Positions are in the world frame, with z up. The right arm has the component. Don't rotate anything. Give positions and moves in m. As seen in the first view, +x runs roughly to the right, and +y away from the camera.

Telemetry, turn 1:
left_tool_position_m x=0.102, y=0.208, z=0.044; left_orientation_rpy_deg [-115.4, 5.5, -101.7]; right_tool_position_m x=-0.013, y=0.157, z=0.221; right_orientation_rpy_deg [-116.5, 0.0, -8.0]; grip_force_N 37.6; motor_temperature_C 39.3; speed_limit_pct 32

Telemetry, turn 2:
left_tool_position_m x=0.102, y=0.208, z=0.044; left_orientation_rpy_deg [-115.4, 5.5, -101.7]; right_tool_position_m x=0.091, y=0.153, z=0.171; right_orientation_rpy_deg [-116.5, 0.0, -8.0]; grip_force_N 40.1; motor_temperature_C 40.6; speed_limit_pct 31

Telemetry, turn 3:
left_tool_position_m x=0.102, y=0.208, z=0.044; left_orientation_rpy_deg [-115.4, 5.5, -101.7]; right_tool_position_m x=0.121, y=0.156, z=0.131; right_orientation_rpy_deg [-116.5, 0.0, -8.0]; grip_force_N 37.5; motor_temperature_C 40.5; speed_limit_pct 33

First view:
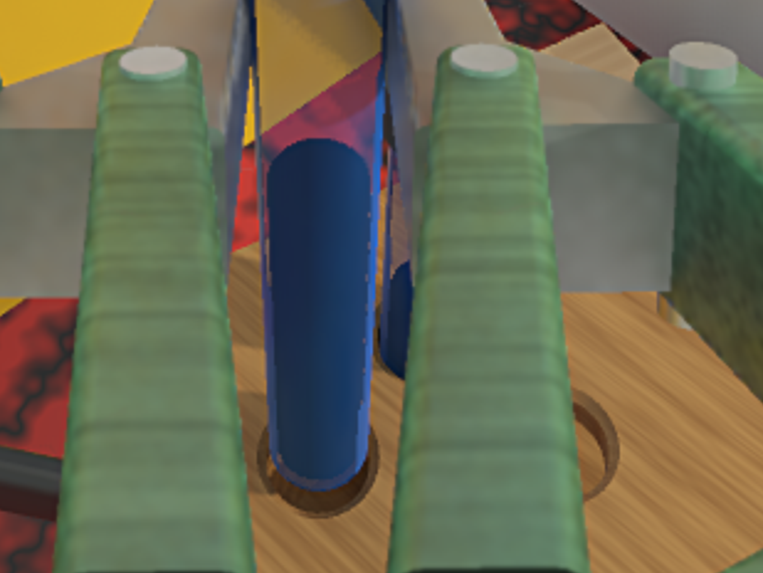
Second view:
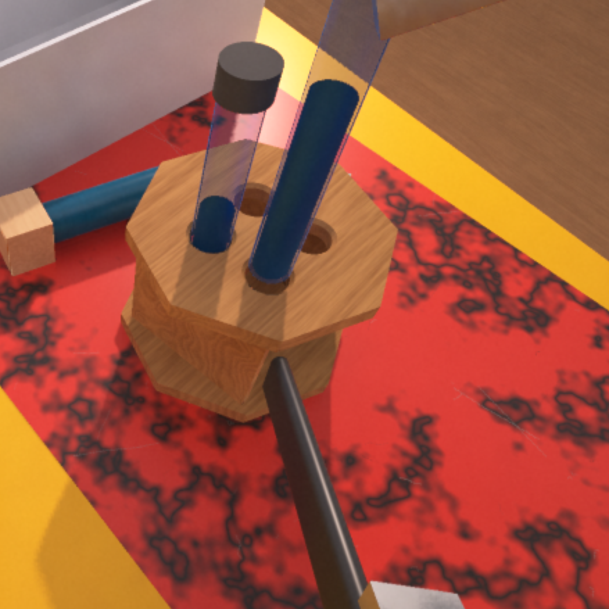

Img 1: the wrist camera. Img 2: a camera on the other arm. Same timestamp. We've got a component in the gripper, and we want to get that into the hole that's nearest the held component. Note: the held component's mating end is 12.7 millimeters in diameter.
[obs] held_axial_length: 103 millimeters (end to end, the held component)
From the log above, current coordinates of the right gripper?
x=0.121, y=0.156, z=0.131

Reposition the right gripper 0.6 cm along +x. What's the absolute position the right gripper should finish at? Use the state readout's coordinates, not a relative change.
x=0.127, y=0.156, z=0.131

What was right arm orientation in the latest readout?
[-116.5, 0.0, -8.0]

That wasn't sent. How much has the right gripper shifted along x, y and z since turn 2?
x=0.030, y=0.003, z=-0.040
